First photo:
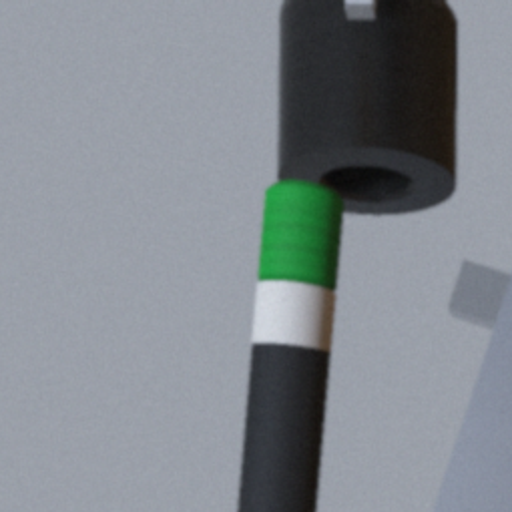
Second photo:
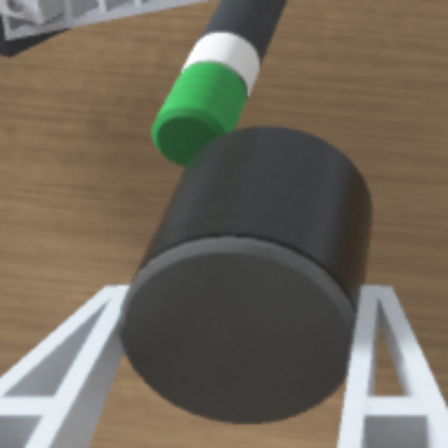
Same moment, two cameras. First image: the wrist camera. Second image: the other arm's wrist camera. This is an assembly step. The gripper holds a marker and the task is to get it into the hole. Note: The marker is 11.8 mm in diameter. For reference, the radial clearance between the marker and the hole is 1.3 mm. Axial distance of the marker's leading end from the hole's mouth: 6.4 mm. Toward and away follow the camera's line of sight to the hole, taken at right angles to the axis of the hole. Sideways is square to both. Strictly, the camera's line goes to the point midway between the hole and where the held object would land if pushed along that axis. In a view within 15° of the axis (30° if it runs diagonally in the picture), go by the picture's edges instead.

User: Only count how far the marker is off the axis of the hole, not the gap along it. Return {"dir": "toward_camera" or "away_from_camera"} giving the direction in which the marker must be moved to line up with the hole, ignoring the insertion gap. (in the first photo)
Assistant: {"dir": "away_from_camera"}

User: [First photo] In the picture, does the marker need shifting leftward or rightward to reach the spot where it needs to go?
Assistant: It needs shifting rightward.

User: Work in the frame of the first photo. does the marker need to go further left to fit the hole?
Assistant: no

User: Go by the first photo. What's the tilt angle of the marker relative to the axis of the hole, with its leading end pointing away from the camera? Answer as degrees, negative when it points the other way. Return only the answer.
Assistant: -2.8

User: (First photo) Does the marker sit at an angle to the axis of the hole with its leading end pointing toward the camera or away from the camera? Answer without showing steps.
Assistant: toward

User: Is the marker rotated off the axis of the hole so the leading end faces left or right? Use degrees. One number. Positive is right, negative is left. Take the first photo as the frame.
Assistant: +4.5

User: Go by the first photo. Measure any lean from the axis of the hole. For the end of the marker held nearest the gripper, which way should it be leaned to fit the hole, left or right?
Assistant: right
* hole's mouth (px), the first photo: (367, 185)
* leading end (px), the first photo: (305, 191)
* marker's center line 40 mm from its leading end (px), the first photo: (282, 457)
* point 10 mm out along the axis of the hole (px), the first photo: (367, 244)
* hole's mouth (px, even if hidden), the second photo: (274, 210)
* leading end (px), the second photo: (188, 142)
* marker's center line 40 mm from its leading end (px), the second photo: (247, 16)
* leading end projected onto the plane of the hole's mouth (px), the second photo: (176, 165)
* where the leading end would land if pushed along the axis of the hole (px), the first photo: (306, 148)
